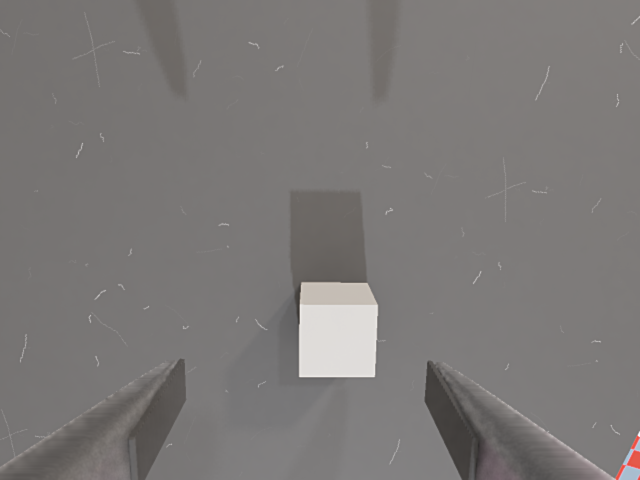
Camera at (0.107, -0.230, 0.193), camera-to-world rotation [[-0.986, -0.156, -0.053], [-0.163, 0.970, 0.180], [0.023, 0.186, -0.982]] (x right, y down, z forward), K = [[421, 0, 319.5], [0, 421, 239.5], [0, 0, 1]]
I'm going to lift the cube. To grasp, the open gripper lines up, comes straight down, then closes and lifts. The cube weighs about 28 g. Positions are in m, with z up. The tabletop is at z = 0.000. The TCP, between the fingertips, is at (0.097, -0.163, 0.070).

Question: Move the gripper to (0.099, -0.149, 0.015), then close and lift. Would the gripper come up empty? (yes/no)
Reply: no

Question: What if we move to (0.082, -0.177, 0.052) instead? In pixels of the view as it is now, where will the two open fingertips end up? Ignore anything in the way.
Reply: (249, 322) and (462, 324)

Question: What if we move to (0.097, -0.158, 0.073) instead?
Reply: (181, 397) and (425, 398)

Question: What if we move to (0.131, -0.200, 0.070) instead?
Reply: (84, 248) and (342, 252)

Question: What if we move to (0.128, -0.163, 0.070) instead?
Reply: (85, 365) and (329, 367)
